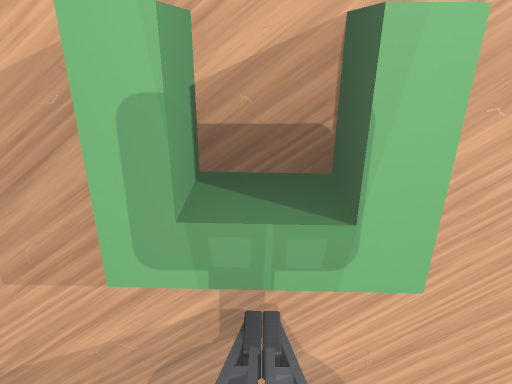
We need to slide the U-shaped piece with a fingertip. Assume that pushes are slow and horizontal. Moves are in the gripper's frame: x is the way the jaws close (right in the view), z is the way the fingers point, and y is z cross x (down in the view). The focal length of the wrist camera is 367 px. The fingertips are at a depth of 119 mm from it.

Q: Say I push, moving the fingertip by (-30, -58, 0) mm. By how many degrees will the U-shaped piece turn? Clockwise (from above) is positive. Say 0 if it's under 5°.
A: 31
